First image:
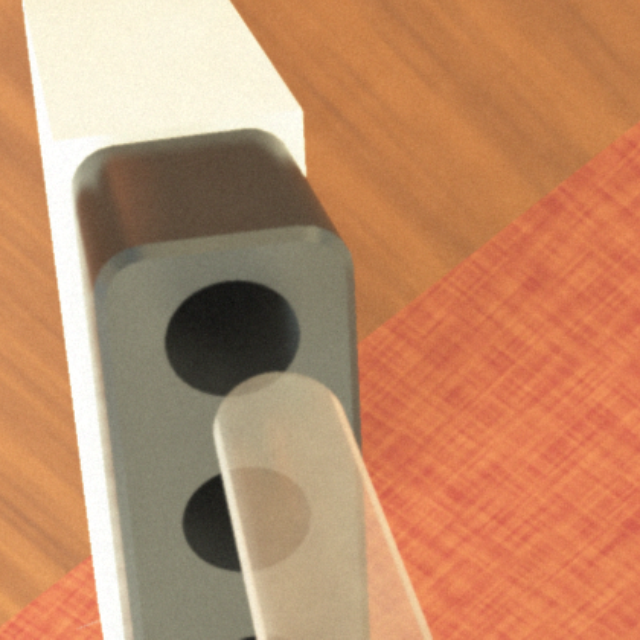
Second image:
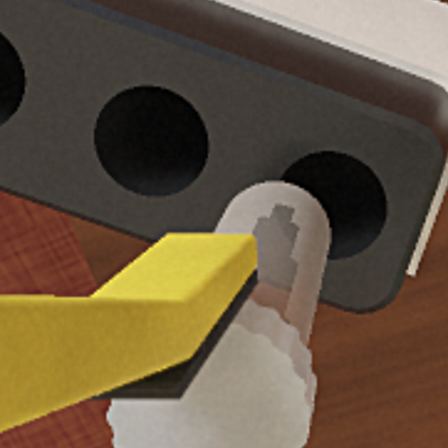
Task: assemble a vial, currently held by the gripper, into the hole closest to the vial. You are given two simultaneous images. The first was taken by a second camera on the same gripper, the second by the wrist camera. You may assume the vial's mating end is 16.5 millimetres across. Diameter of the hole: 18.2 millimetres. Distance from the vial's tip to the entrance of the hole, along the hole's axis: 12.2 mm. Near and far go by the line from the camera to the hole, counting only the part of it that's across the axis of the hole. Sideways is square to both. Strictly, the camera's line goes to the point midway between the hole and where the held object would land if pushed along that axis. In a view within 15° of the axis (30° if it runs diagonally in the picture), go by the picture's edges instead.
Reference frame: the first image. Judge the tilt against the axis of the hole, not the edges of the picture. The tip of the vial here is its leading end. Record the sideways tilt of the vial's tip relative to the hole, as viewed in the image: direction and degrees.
Right, 3°
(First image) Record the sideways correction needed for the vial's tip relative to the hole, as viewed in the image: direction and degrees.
Left, 3°
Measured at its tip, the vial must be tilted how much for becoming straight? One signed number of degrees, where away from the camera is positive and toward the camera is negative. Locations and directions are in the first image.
-6°
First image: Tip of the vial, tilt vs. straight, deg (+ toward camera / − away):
-6°
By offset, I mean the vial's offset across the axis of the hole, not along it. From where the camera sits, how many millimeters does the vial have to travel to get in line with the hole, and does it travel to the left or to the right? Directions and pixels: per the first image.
1.5 mm, to the left
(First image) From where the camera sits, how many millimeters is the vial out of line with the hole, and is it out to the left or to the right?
1.5 mm, to the right
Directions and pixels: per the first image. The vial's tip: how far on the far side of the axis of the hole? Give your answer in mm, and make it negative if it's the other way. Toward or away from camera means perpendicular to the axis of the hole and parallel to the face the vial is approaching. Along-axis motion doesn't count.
+6.3
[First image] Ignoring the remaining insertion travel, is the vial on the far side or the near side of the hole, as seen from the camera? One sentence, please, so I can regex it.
It is on the far side.
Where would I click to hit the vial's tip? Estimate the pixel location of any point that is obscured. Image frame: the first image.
(278, 426)
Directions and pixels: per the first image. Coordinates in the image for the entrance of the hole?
(232, 339)
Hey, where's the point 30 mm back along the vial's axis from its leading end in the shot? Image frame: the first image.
(323, 574)
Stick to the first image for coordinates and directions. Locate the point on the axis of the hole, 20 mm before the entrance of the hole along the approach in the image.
(266, 427)
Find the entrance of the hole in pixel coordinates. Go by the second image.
(330, 205)
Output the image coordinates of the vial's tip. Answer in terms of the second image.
(276, 232)
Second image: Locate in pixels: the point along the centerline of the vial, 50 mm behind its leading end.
(237, 339)
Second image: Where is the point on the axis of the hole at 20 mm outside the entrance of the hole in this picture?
(309, 243)
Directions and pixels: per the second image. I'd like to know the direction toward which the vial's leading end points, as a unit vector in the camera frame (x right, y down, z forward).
[-0.11, -0.24, 0.96]
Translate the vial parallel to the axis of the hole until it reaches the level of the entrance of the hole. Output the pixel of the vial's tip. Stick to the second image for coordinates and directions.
(291, 210)
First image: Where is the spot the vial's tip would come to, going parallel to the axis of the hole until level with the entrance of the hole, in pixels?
(257, 372)
